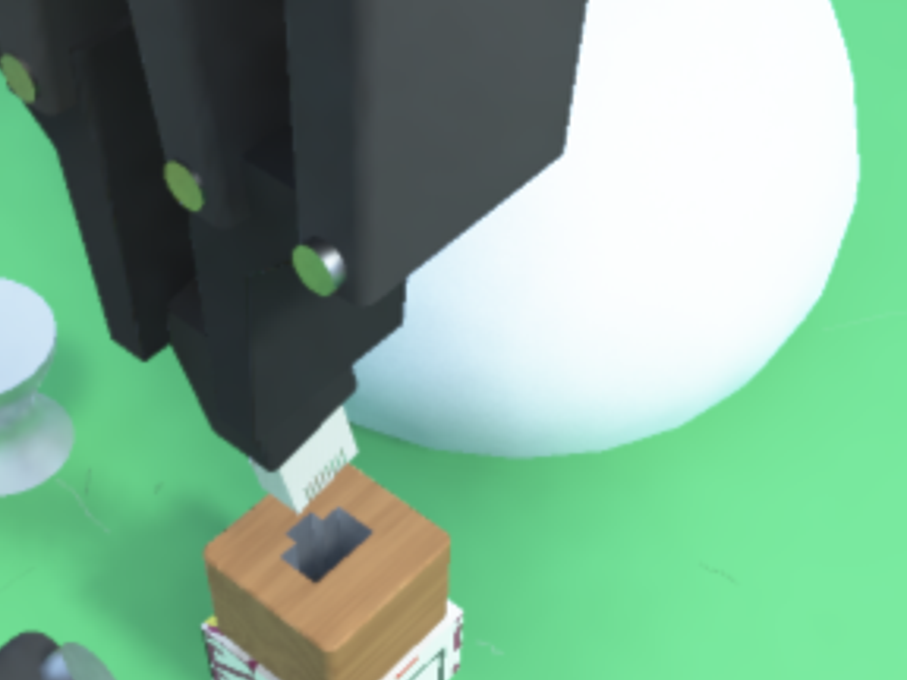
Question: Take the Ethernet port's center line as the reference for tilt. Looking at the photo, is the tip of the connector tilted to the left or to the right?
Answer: To the right.
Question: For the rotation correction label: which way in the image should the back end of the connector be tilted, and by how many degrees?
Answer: Right, 9.0°
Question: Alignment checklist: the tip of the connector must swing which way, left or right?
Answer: left
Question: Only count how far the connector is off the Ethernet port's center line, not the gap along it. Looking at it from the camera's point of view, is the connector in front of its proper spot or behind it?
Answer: behind
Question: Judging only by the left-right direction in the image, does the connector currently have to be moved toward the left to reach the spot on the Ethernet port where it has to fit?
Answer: No
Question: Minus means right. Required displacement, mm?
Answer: -1.5 mm
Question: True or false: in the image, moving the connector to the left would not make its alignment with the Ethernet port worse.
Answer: False
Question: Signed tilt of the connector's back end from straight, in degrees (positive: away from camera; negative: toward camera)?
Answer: -7.6°
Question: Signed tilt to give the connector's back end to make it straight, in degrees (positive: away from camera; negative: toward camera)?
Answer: +7.6°
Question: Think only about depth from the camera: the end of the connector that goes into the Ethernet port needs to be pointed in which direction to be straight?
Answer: Toward the camera
